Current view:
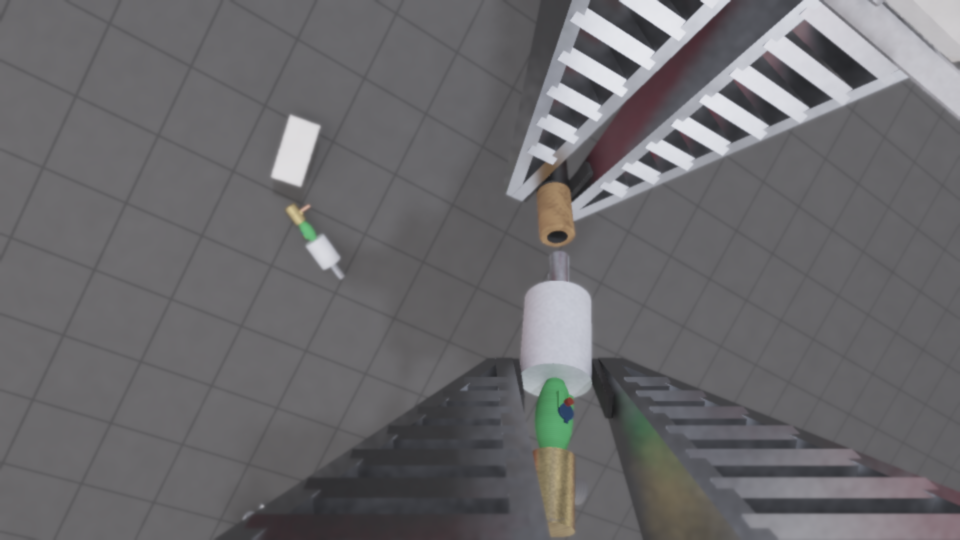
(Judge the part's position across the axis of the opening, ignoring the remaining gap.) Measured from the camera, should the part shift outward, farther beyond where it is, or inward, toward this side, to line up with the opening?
Outward
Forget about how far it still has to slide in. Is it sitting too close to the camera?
Yes
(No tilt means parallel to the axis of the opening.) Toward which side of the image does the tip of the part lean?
Right
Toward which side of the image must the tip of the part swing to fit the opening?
Left
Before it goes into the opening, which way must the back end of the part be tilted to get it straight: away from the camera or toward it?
The back end must be tilted 6° away from the camera.
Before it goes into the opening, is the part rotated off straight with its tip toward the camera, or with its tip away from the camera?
It's rotated with its tip away from the camera.
